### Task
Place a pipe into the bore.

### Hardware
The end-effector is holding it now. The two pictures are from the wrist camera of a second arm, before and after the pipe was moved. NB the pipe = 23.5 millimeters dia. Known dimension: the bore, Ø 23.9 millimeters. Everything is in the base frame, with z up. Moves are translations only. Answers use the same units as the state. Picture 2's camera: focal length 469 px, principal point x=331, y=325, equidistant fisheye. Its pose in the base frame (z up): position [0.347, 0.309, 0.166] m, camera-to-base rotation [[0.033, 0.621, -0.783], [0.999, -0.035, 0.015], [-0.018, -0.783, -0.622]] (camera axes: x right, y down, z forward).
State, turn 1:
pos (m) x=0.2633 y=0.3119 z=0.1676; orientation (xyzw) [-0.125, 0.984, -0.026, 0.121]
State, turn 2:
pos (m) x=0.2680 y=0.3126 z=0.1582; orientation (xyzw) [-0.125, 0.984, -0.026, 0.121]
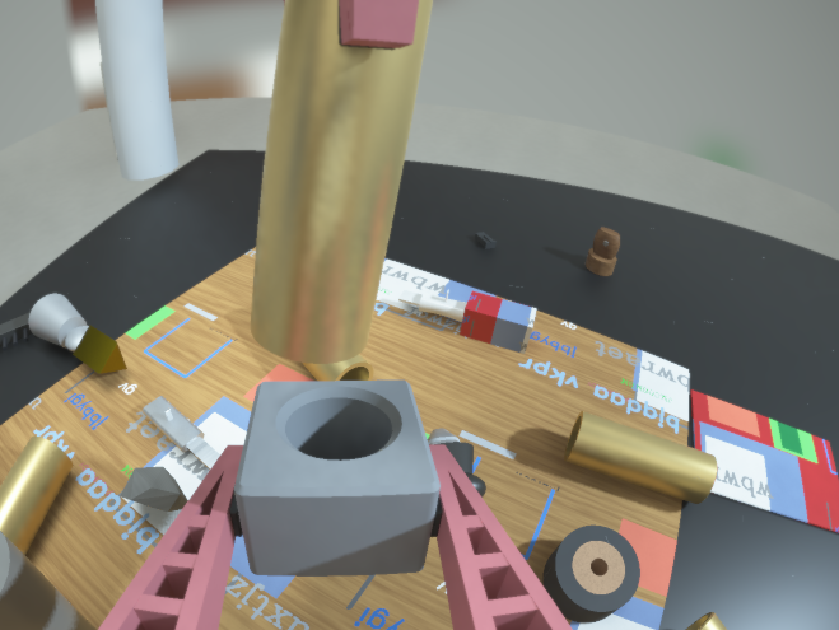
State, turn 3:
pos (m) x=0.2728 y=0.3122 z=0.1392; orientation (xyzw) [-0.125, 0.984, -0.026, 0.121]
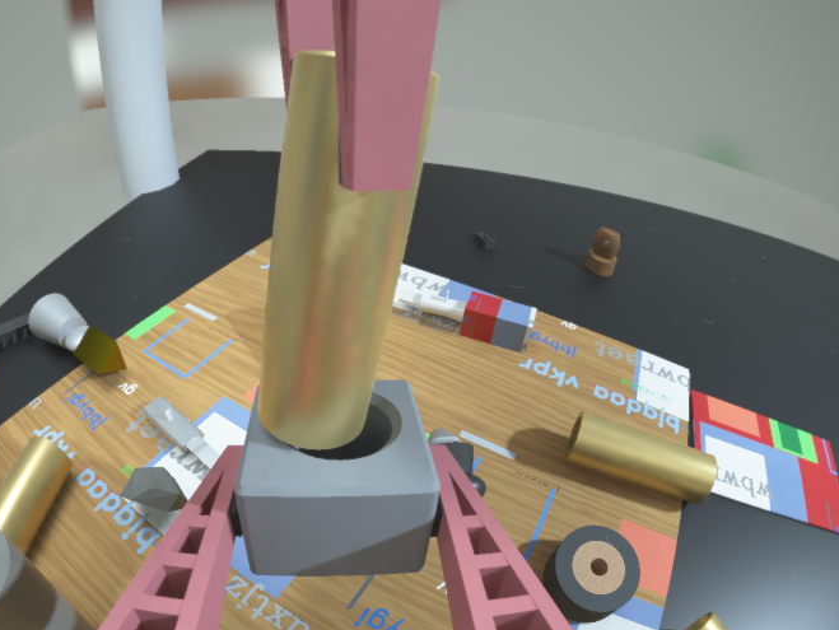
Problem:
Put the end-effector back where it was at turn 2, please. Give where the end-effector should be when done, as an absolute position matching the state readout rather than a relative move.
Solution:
x=0.2680 y=0.3126 z=0.1582

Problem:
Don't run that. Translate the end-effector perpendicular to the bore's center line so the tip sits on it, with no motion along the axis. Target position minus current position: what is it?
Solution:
x=0.0001 y=0.0059 z=-0.0001

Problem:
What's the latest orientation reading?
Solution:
[-0.125, 0.984, -0.026, 0.121]
